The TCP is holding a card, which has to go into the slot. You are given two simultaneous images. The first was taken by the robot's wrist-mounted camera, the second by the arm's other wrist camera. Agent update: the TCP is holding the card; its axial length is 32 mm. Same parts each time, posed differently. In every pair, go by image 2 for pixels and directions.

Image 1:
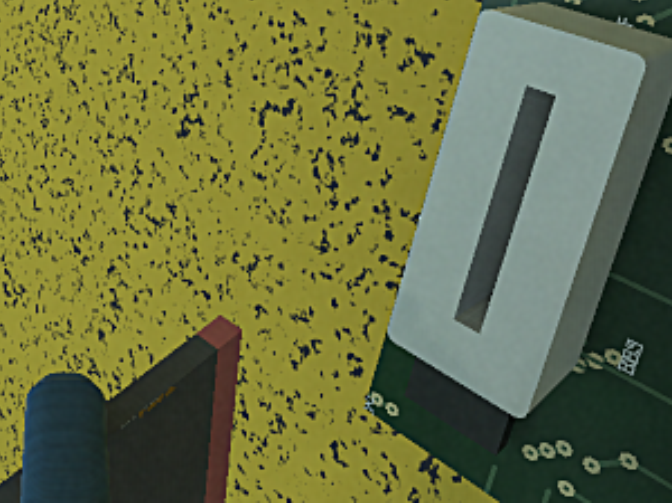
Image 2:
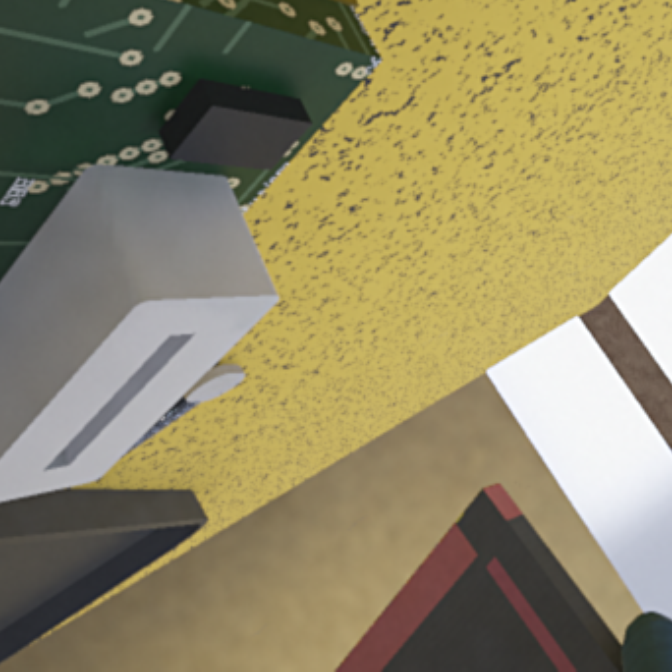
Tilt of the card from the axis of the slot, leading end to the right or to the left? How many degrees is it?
left, 8 degrees

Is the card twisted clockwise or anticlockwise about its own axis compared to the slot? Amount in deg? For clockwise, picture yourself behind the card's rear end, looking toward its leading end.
0 degrees
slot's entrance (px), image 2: [115, 405]

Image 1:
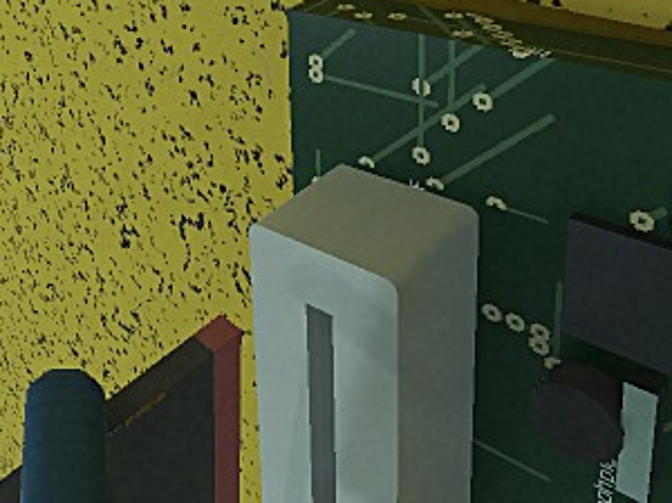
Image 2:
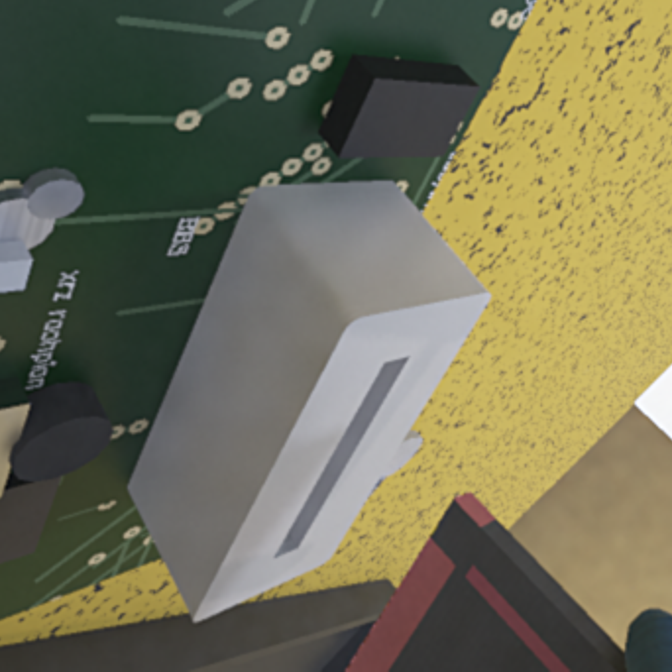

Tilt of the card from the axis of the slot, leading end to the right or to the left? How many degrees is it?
left, 7 degrees

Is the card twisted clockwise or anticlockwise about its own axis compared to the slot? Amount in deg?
clockwise, 9 degrees
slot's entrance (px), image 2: [337, 463]

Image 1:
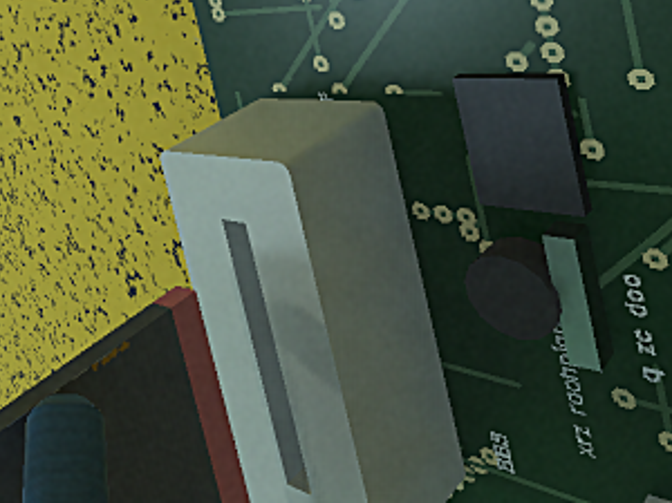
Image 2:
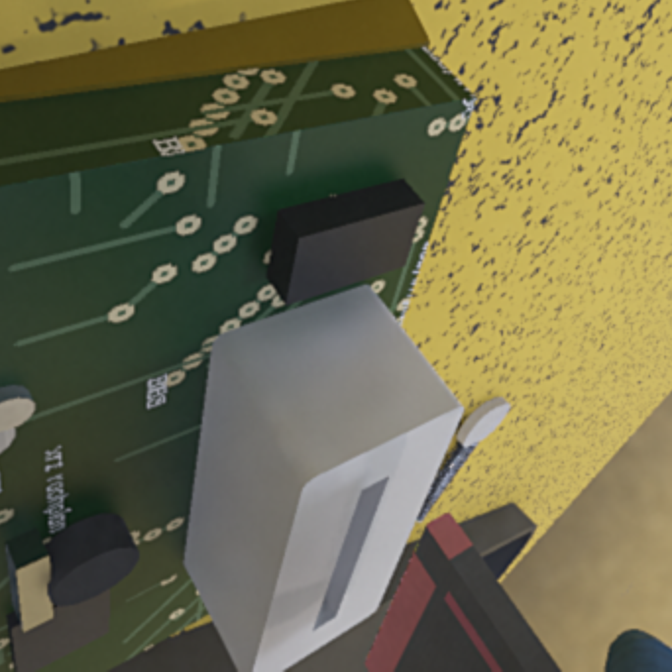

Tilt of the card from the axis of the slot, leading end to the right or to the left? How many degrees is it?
0 degrees

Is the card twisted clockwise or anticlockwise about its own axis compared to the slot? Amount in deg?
anticlockwise, 1 degree
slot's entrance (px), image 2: [347, 560]

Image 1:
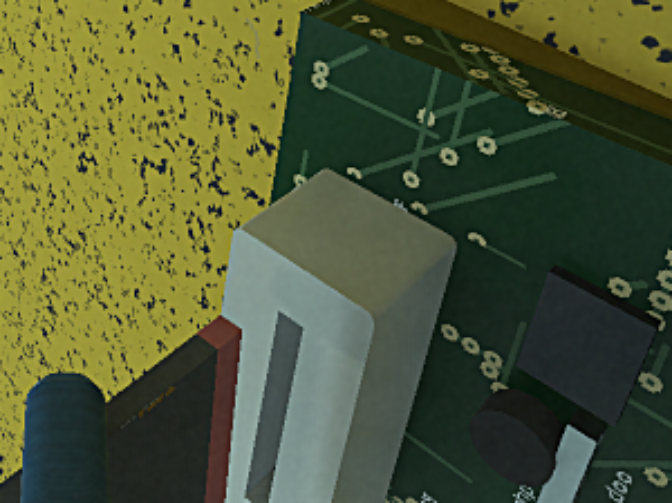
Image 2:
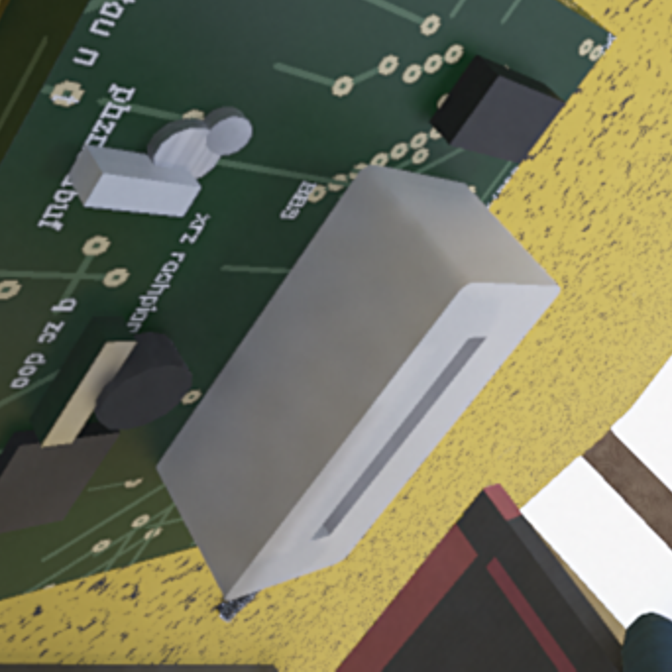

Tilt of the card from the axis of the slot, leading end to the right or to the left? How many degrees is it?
0 degrees

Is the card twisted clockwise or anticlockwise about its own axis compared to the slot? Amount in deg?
anticlockwise, 3 degrees
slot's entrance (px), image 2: [395, 442]

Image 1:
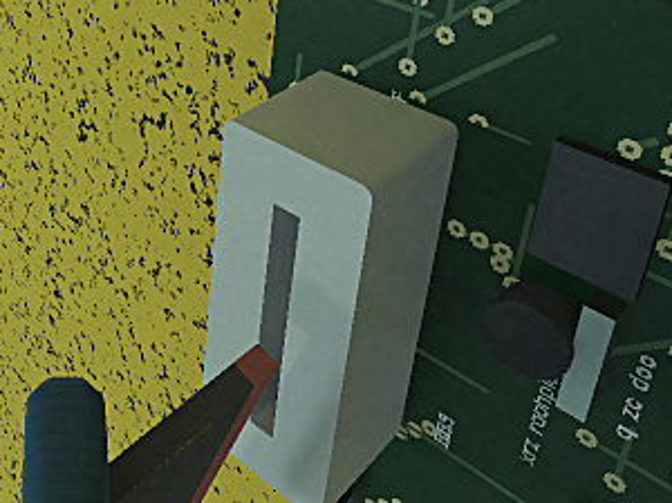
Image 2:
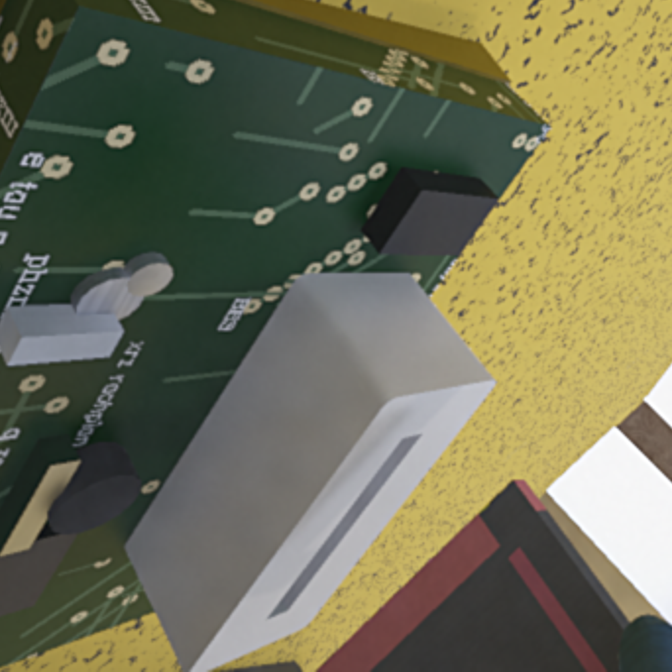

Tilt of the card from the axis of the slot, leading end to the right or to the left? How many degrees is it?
right, 1 degree

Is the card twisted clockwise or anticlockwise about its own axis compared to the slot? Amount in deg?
clockwise, 16 degrees
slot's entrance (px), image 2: [341, 530]

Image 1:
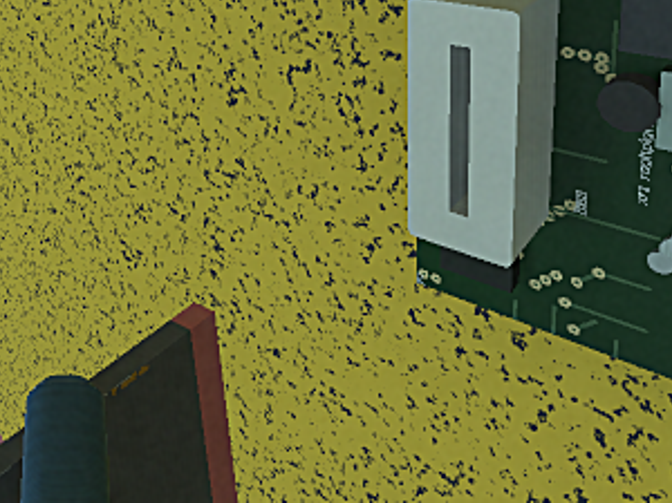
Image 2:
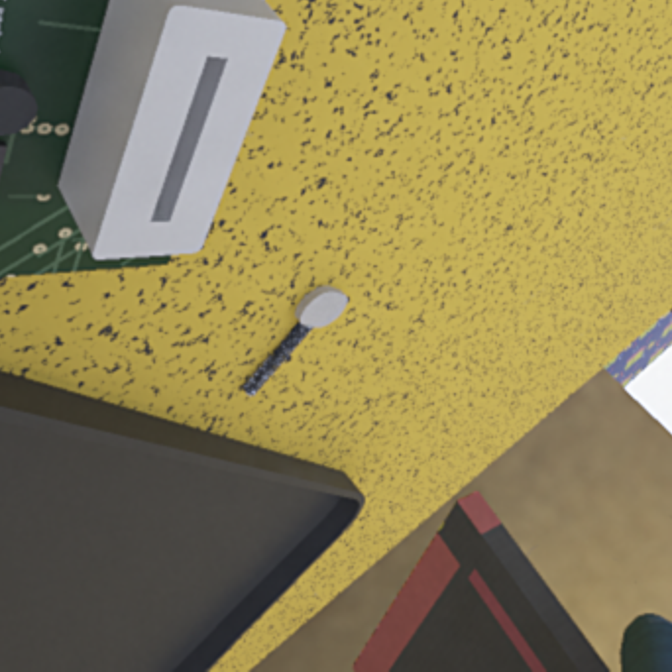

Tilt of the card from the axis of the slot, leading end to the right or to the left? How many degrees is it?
left, 1 degree

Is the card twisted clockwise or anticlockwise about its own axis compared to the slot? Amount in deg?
anticlockwise, 4 degrees
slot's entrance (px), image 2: [187, 143]
